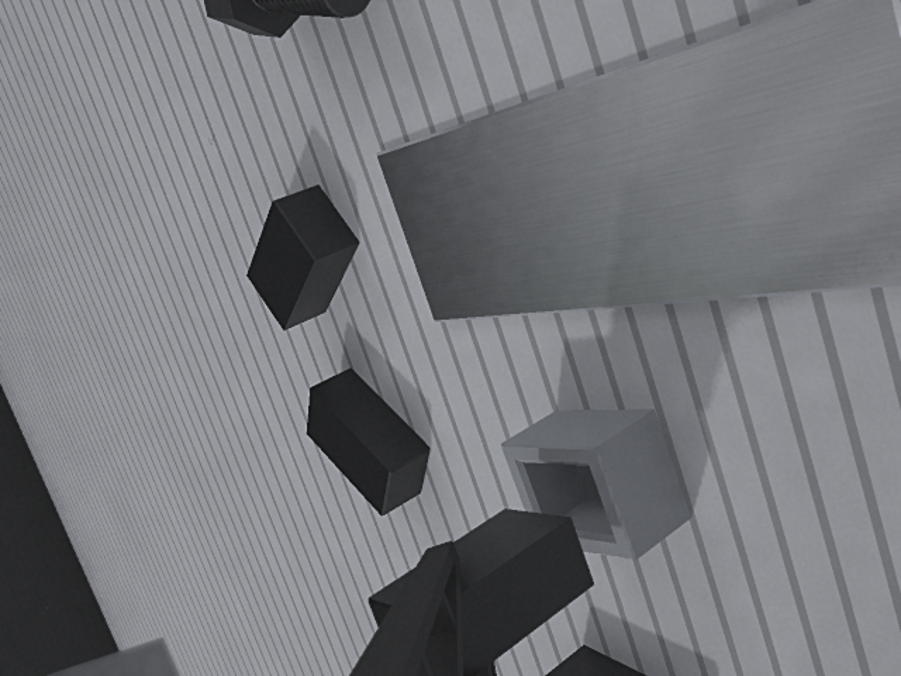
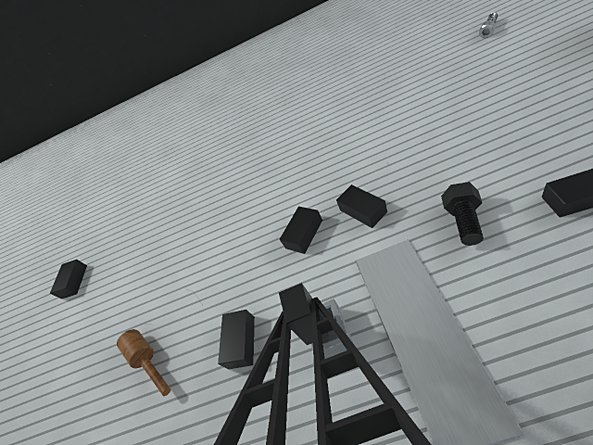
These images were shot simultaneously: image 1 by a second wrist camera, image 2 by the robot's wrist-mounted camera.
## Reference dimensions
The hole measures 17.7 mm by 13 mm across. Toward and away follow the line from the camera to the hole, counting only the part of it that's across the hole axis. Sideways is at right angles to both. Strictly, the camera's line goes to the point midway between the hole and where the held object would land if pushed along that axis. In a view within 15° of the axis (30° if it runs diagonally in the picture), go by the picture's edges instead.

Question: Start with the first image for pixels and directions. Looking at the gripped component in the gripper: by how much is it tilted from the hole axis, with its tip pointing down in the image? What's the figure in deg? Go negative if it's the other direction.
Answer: 0

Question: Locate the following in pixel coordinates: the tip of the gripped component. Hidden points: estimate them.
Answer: (550, 544)

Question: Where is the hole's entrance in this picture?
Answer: (563, 500)

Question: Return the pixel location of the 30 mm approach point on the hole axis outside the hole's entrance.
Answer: (433, 588)

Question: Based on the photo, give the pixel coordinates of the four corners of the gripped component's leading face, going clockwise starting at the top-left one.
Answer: (509, 509), (571, 518), (593, 580), (530, 567)

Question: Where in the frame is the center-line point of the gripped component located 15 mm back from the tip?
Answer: (485, 589)

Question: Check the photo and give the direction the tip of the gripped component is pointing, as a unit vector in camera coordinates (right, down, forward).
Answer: [0.75, -0.38, 0.54]

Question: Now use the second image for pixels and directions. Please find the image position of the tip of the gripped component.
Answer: (313, 326)

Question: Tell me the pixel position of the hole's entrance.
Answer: (324, 325)

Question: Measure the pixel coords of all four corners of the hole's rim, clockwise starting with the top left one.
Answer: (309, 315), (329, 306), (340, 335), (318, 344)

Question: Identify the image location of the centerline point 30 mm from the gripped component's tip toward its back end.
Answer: (294, 303)

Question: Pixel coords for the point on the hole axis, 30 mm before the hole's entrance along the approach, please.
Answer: (307, 303)

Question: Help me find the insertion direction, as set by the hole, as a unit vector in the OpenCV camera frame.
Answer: [0.33, 0.58, 0.74]

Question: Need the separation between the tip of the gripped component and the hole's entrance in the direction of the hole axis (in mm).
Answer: 6.9 mm

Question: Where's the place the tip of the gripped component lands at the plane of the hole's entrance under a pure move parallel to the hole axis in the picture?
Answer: (317, 330)

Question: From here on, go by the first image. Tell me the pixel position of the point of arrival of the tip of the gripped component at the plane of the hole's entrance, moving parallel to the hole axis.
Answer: (577, 524)

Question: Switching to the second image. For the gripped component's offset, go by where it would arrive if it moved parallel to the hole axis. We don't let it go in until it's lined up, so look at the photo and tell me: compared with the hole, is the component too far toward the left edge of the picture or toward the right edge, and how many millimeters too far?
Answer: Toward the left edge, 4.1 mm

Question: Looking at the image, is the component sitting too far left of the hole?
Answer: Yes
